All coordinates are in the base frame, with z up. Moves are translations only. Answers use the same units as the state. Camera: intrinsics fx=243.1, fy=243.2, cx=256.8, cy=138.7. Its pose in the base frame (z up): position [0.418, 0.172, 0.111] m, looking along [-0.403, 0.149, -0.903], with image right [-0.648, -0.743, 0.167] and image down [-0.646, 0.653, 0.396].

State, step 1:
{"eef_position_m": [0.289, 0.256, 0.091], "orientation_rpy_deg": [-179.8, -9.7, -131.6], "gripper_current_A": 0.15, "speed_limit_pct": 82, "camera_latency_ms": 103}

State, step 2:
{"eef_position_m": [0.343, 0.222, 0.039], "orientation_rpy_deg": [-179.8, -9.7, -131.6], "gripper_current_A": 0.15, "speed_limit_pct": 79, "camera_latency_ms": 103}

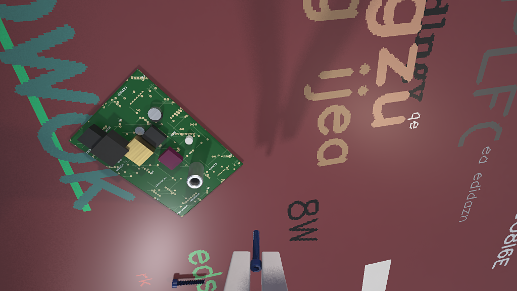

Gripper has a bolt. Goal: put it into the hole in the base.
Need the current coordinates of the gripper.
[0.343, 0.222, 0.039]

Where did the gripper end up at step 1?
[0.289, 0.256, 0.091]

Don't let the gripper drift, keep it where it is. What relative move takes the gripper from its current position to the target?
[0.000, 0.000, 0.000]
